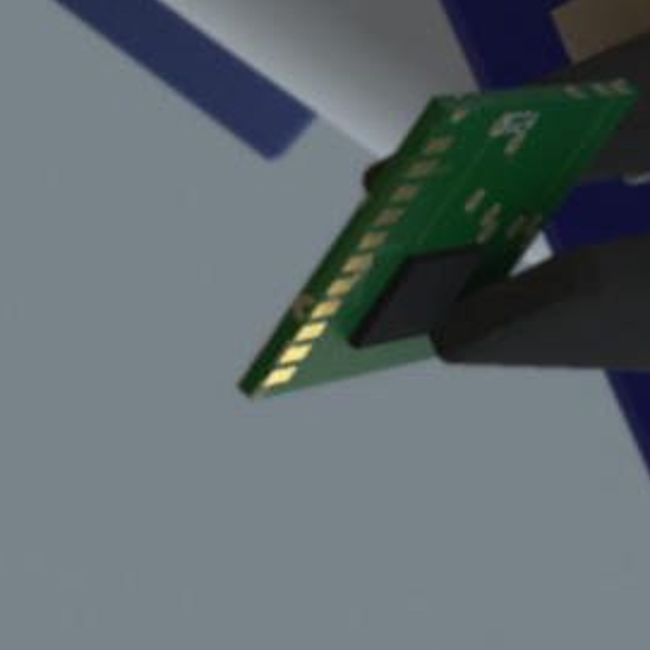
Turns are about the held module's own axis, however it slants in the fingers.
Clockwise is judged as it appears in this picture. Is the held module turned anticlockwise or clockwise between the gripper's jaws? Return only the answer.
Anticlockwise
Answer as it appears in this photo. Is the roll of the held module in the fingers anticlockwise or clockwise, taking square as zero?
Anticlockwise
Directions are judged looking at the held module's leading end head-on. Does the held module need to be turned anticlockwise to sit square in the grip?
No
